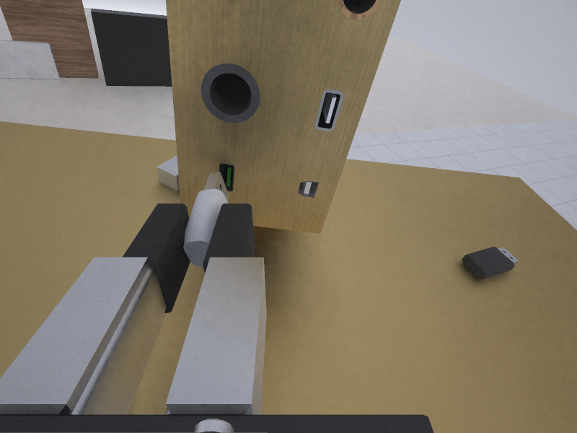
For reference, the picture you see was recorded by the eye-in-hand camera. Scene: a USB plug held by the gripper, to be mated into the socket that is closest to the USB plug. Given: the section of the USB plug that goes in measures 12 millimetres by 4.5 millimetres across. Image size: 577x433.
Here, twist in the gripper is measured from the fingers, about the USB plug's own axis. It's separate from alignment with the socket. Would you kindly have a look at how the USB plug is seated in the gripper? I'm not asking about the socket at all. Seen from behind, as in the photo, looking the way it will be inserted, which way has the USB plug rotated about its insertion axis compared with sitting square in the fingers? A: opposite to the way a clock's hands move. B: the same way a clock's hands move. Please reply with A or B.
A

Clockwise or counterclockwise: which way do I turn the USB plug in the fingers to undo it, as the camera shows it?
clockwise

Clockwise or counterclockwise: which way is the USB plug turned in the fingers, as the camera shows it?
counterclockwise

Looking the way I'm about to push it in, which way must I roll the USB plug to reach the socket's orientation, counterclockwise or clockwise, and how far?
Clockwise, 19°.

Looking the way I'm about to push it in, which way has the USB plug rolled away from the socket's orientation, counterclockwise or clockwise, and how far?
Counterclockwise, 19°.

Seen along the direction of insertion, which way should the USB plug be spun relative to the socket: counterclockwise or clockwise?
It should be spun clockwise.

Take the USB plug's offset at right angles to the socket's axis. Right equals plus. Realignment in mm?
2 mm

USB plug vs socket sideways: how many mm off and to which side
2 mm, left
